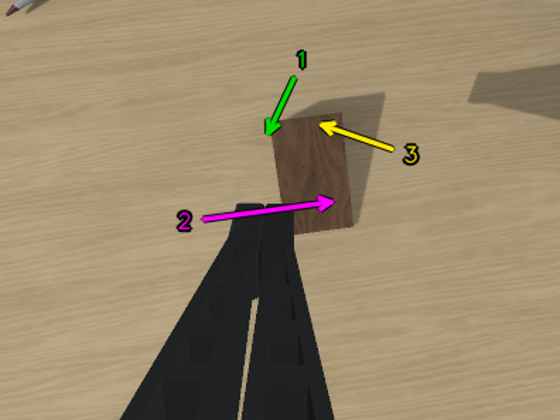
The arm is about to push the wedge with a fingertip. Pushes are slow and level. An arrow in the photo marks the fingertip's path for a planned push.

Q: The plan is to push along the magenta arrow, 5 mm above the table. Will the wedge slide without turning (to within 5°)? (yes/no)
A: no
